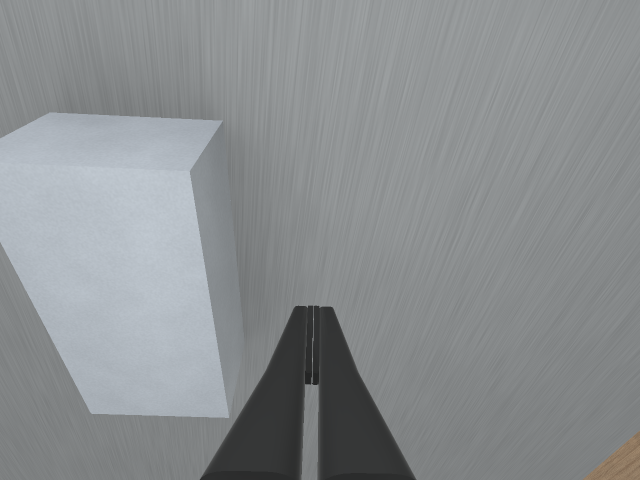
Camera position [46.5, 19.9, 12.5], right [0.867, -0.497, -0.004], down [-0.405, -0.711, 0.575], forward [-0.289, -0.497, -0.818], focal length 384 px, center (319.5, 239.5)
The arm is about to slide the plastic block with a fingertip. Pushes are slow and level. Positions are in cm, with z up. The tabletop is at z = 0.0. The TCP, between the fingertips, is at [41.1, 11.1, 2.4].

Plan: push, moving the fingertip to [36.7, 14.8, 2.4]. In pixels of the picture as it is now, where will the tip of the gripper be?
[153, 290]

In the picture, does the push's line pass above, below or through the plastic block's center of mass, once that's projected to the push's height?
Through it

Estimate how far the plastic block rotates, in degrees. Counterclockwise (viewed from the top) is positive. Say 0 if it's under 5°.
0
